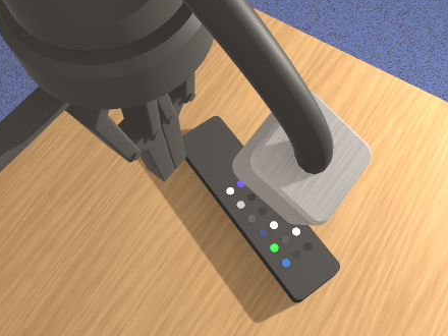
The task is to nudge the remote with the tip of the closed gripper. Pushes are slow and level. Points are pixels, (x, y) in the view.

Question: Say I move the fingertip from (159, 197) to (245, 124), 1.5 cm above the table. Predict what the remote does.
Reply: It slides, and turns clockwise by about 35° (seen from above).
